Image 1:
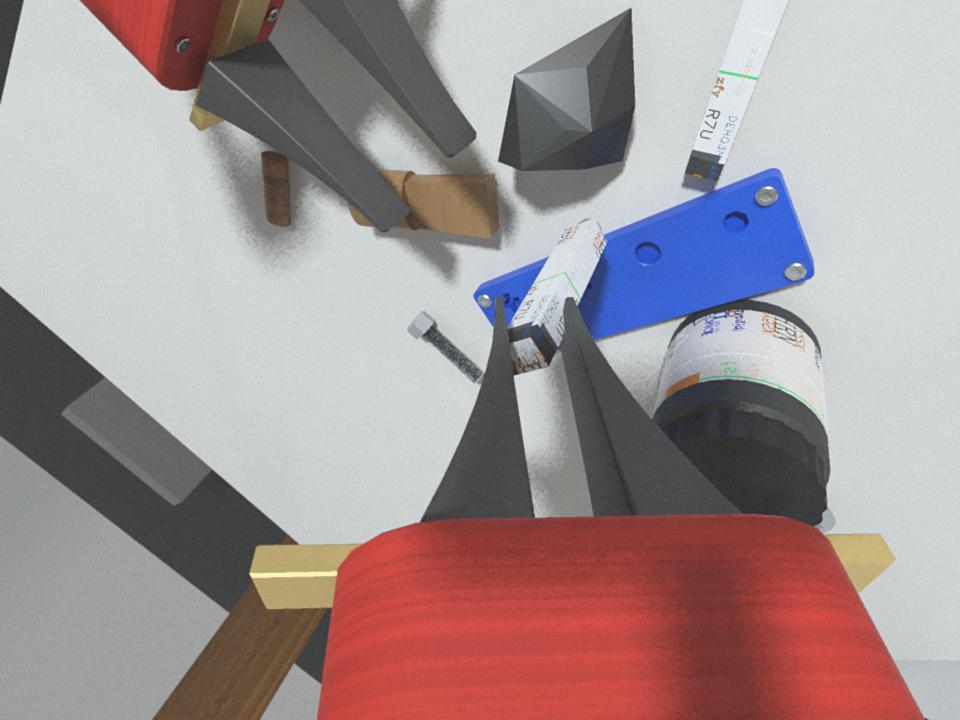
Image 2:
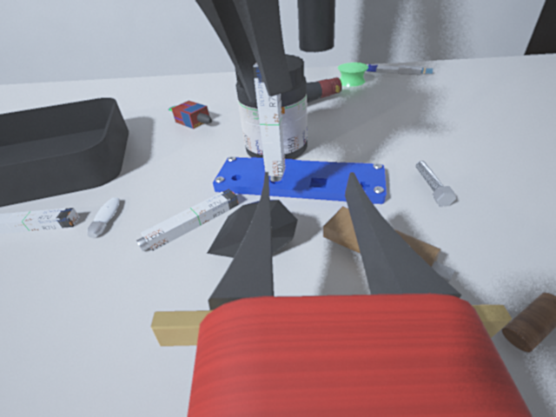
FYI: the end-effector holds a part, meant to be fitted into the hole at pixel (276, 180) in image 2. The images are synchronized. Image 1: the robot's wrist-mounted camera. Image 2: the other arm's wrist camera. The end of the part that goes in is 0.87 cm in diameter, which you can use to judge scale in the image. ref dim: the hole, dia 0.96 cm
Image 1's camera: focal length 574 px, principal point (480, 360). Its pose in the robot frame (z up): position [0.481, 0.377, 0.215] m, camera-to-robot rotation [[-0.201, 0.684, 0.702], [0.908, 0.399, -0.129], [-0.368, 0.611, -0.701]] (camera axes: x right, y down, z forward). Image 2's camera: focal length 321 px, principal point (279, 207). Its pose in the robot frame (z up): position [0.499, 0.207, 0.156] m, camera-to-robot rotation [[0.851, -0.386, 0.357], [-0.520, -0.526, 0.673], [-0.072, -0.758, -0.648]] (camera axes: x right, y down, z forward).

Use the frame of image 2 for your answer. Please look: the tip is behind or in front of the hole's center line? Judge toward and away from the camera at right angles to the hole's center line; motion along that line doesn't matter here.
In front
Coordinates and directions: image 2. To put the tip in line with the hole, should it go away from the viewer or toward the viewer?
Away
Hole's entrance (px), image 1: (647, 254)
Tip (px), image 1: (589, 229)
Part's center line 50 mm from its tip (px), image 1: (549, 305)
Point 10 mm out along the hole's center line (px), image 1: (643, 266)
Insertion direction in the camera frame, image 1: [0.37, -0.61, 0.70]
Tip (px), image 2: (276, 178)
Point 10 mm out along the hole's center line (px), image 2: (275, 169)
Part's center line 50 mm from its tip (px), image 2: (269, 108)
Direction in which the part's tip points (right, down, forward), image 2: [0.07, 0.76, 0.65]
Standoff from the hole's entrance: 20.7 mm
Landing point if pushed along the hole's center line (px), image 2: (278, 201)
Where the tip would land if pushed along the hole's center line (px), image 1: (602, 204)
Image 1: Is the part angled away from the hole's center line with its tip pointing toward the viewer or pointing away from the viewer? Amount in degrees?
0 degrees
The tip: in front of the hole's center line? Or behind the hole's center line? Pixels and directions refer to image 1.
In front
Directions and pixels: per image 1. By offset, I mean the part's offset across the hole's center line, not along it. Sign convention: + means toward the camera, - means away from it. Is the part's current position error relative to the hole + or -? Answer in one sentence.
The error is +.
